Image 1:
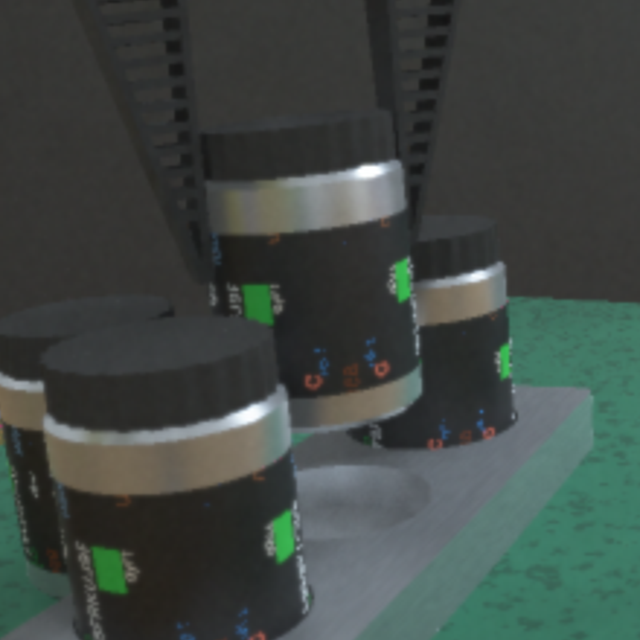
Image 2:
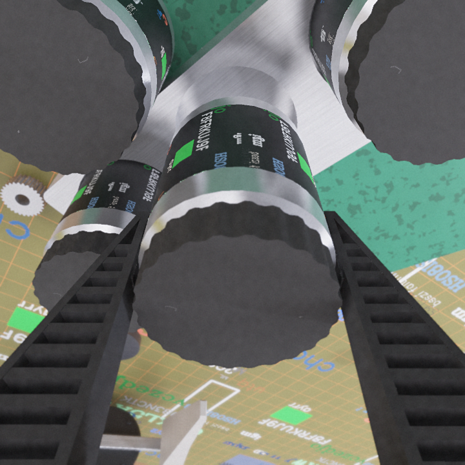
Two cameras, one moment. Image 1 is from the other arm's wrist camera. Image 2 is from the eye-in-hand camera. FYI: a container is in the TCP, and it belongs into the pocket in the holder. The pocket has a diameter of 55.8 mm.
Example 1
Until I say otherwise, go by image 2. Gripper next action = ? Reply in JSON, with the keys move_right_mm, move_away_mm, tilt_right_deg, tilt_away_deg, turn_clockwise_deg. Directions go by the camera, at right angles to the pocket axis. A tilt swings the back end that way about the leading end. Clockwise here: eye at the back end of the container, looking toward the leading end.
{"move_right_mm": 0.1, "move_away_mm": -0.5, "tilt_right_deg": 0, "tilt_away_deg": 0, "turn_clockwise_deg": 0}
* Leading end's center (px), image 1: (322,403)
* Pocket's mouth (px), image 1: (332,499)
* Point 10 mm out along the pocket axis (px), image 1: (328,465)
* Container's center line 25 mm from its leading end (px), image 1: (313,312)
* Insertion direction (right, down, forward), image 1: [0.10, 0.98, 0.17]
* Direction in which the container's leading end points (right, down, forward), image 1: [0.10, 0.98, 0.18]
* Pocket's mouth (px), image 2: (236,130)
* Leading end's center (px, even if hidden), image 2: (236,161)
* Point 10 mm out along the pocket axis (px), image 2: (236,139)
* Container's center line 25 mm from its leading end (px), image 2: (236,196)
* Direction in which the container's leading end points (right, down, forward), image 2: [0.01, -0.64, 0.77]
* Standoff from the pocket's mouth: 28 mm
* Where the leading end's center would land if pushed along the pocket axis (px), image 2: (236,131)
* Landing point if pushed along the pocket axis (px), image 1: (332,500)
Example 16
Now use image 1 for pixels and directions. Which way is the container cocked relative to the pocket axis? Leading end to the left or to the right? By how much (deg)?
0°
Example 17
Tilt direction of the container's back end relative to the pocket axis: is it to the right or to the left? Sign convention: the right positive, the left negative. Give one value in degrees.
0
